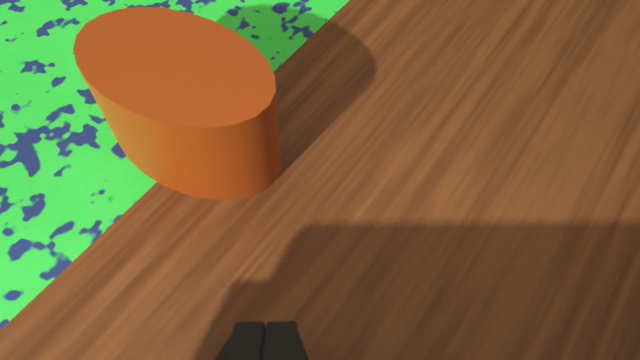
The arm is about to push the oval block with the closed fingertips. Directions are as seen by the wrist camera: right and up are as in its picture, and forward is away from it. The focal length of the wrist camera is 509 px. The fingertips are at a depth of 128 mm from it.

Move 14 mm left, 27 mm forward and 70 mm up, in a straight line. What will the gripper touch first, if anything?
The oval block

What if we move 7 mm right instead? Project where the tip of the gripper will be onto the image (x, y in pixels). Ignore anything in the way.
[293, 334]

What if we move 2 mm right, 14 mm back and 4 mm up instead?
[267, 334]
